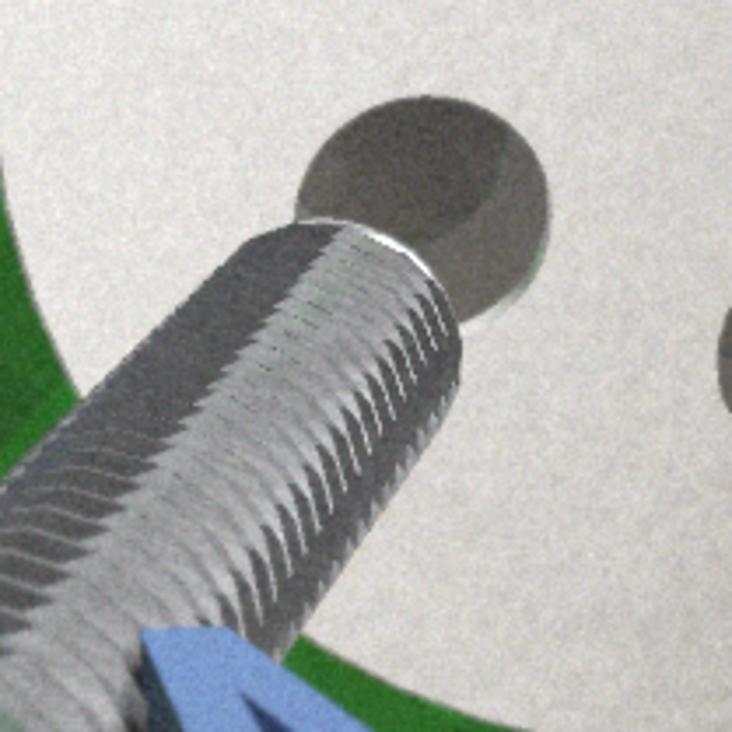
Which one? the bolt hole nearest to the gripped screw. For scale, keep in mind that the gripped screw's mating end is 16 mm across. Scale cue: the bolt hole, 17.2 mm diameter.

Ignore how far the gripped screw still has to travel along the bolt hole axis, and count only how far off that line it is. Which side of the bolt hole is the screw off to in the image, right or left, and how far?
Left, 7.6 mm
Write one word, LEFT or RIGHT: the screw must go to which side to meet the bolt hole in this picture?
RIGHT
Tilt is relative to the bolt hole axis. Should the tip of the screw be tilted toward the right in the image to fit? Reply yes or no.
no
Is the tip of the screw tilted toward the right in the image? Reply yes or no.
yes
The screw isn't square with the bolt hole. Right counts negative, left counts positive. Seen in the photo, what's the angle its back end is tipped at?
17°
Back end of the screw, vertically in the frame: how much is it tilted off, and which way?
3°, down
